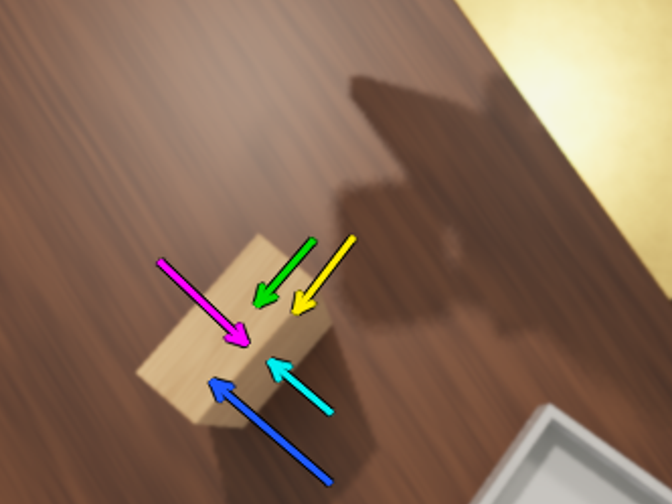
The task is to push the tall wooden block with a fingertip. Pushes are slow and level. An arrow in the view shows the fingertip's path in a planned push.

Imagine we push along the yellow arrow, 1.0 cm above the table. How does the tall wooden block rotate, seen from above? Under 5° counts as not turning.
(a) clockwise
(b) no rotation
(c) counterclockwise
b
